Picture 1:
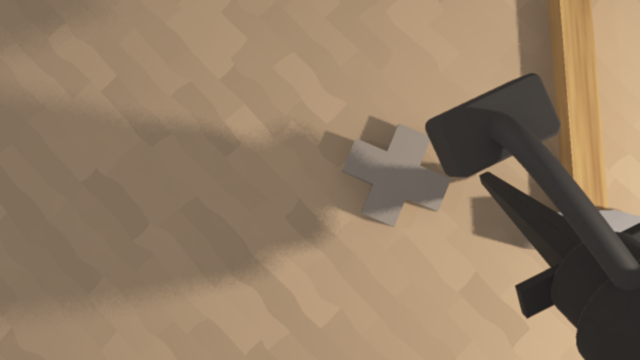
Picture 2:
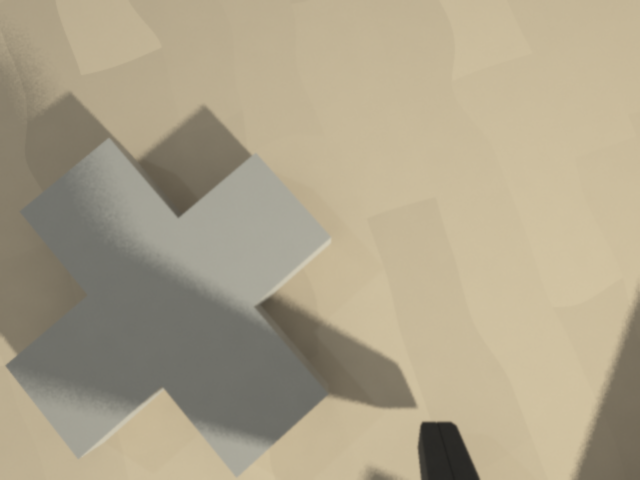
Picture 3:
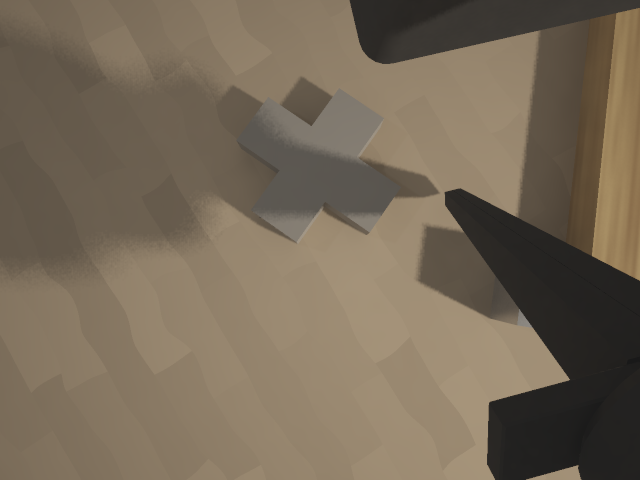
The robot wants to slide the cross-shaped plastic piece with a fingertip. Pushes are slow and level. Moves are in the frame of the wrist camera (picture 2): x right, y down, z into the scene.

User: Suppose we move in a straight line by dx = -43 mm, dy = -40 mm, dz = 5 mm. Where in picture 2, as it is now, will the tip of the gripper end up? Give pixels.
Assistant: [245, 248]

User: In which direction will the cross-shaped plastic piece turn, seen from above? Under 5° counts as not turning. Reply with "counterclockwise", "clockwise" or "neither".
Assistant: counterclockwise
